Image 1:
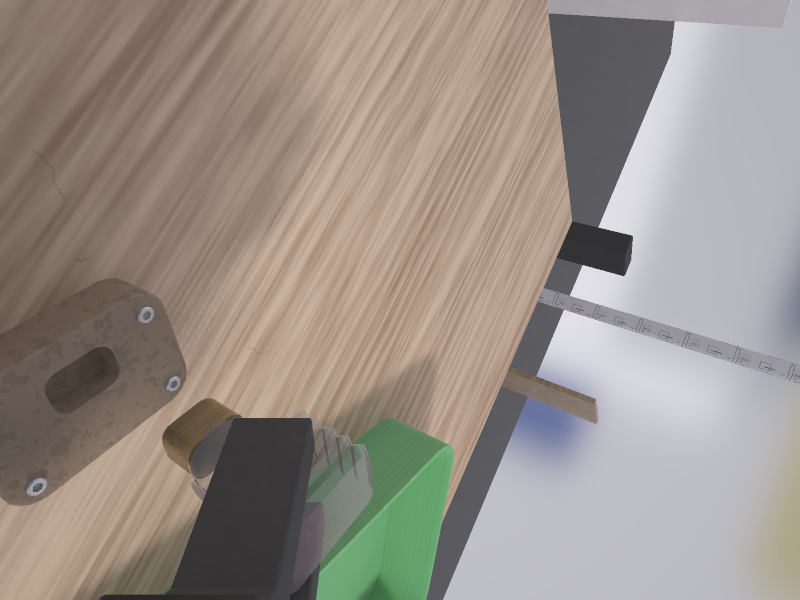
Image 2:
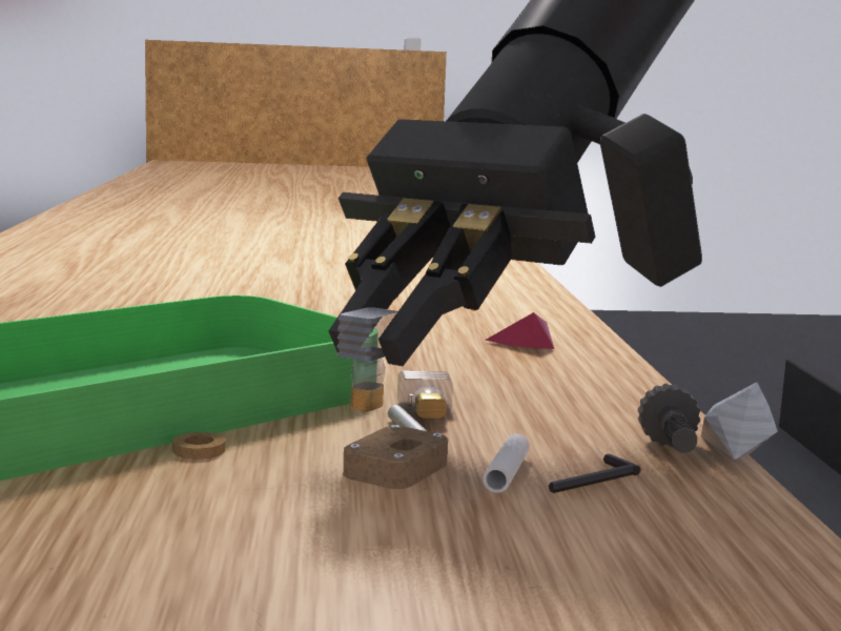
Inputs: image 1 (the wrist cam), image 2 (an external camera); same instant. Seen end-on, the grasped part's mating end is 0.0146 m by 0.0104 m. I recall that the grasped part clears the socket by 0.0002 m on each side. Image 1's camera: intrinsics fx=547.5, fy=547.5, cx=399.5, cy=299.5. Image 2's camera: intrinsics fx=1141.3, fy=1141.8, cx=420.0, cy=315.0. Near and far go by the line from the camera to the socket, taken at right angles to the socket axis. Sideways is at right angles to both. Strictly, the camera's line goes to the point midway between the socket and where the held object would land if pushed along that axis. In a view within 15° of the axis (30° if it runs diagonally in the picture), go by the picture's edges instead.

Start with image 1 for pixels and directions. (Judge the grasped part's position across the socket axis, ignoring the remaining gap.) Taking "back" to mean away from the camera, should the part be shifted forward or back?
forward
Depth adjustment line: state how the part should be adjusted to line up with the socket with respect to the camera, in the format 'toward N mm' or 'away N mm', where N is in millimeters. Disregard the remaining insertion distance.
toward 17 mm
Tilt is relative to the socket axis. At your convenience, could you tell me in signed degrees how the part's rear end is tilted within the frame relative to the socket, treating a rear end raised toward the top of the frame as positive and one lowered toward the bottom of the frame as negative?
-1.9°
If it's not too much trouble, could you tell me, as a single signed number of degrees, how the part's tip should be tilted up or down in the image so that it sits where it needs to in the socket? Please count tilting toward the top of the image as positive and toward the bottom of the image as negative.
-1.9°
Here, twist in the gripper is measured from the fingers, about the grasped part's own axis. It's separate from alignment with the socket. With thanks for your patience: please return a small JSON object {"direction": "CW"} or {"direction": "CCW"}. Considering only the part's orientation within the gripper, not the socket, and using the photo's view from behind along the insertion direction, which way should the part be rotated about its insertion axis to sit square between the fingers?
{"direction": "CW"}
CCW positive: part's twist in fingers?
+3.0°
